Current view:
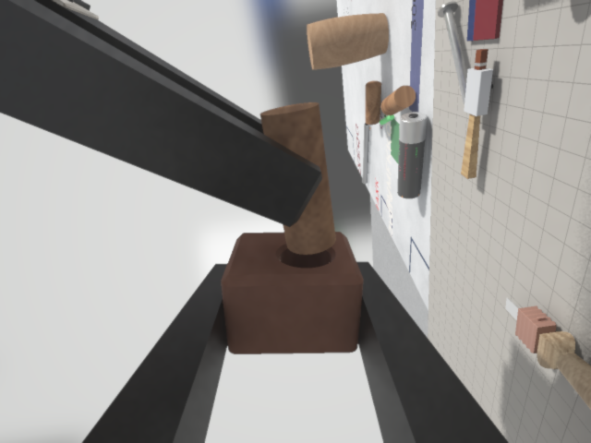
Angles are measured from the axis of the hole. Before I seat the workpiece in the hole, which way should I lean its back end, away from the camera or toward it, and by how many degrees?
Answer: Away from the camera, by 5 degrees.
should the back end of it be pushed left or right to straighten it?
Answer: right
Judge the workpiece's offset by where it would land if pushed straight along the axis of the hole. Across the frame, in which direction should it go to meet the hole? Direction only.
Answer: left
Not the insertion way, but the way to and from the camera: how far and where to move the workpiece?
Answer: 1 mm closer to the camera
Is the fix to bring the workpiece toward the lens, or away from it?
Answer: Toward the lens, 1 mm.
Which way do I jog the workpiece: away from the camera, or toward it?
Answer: toward
